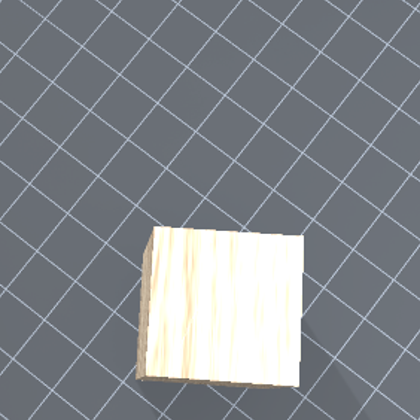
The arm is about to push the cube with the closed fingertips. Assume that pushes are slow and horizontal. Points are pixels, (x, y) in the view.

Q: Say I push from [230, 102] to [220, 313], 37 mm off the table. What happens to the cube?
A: It slides along with almost no turn.
